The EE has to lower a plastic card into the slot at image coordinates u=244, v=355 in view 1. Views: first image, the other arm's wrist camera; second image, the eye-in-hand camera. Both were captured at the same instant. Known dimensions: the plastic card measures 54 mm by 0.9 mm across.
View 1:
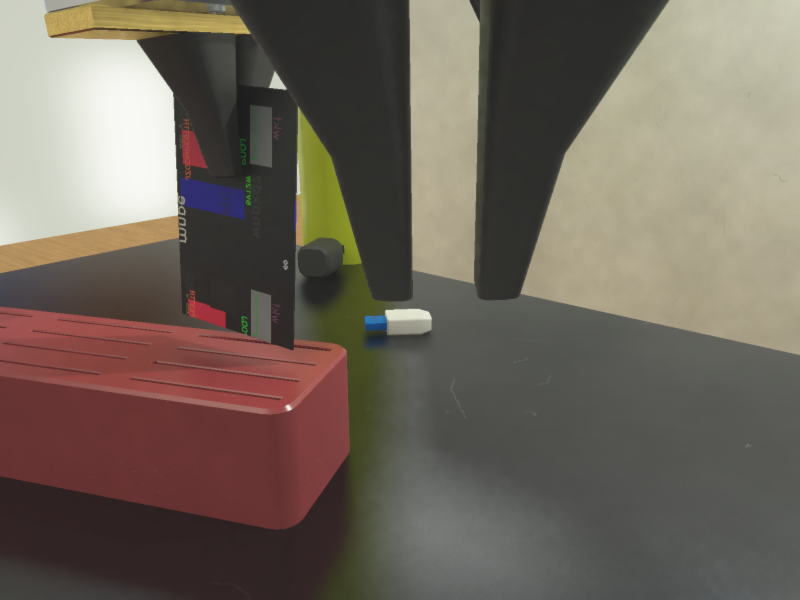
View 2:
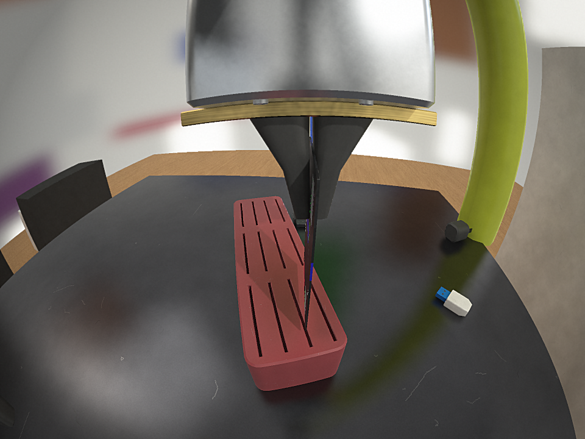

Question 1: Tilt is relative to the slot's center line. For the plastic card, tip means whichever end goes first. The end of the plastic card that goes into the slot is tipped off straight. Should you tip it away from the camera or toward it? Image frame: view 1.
toward
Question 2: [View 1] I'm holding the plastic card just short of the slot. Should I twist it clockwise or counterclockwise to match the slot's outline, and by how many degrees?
Counterclockwise, 15 degrees.
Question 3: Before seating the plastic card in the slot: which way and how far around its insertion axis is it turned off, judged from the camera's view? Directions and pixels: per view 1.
clockwise 15°
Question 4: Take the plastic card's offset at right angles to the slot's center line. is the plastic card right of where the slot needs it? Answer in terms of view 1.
no
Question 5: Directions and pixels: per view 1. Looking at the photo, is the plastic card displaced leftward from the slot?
Yes
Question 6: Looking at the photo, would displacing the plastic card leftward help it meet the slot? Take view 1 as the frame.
No
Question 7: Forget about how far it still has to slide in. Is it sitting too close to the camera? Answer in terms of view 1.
No
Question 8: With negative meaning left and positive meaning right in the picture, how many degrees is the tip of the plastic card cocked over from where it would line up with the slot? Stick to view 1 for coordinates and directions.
-4°
